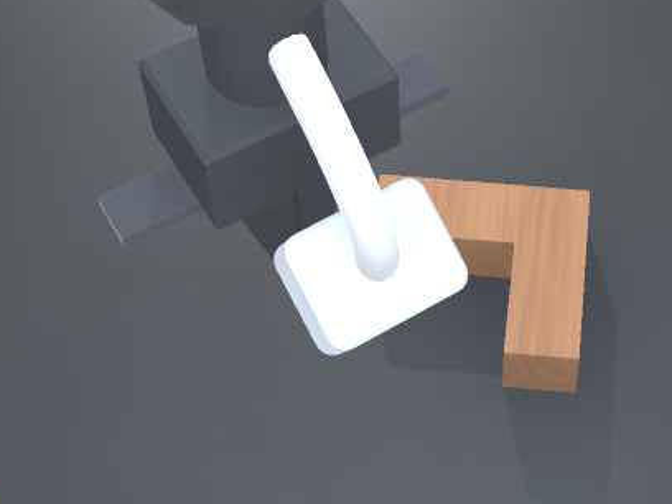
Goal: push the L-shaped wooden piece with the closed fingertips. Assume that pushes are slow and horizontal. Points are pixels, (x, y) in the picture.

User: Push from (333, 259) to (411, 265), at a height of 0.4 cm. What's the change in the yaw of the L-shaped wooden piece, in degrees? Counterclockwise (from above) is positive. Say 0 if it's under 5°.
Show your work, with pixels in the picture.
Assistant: In the picture, it goes mostly right.
The center of mass is at (504, 261). Projected to the push's height, it's at (503, 273).
The push's line passes through the center of mass.
Pushing right, through the center of mass, slides it with almost no turn.
Answer: 0
